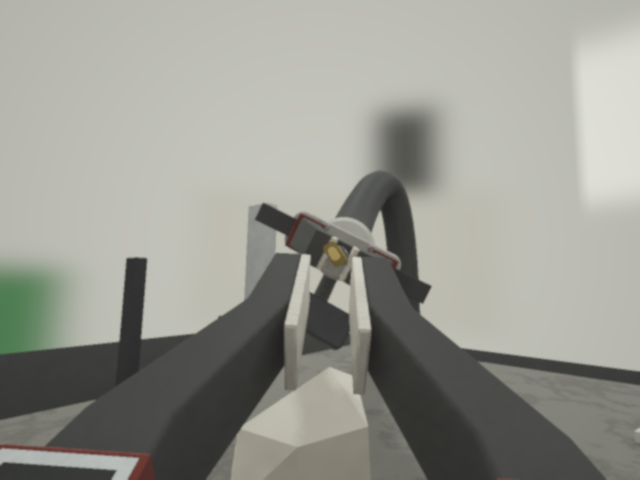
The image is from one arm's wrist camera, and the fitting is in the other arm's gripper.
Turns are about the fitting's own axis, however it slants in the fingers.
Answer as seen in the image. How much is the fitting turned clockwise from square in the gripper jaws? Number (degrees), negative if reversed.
31

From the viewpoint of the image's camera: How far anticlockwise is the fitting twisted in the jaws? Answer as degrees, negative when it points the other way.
-31
